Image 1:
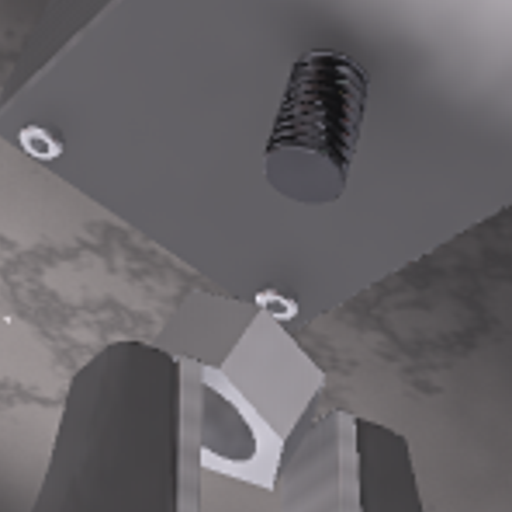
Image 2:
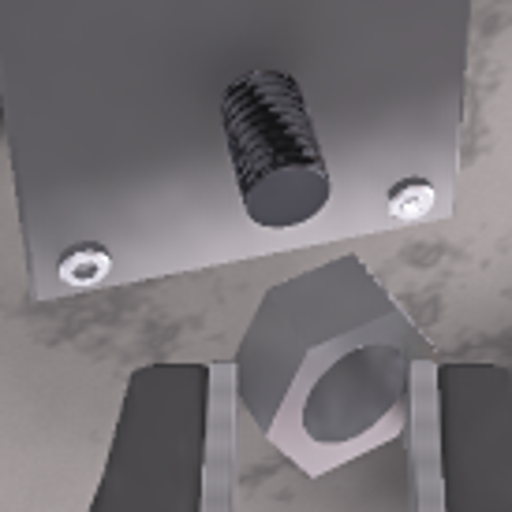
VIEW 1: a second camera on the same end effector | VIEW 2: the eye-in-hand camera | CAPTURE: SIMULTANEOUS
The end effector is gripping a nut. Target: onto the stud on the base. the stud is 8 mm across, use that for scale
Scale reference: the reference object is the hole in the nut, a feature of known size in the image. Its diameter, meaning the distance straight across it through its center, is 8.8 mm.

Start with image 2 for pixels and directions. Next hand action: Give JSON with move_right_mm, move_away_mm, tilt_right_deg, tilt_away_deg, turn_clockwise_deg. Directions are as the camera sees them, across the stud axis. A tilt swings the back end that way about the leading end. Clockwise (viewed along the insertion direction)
{"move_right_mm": 1.3, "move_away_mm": 3.4, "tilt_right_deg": -16, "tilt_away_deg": 5, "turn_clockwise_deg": 0}
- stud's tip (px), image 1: (302, 176)
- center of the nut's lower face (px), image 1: (254, 353)
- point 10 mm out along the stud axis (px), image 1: (274, 271)
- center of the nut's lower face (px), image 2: (310, 331)
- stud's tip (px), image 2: (288, 198)
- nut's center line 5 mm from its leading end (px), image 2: (342, 377)
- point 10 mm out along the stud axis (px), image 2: (316, 293)
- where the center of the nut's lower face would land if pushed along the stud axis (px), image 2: (267, 177)
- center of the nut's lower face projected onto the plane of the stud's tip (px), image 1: (298, 201)
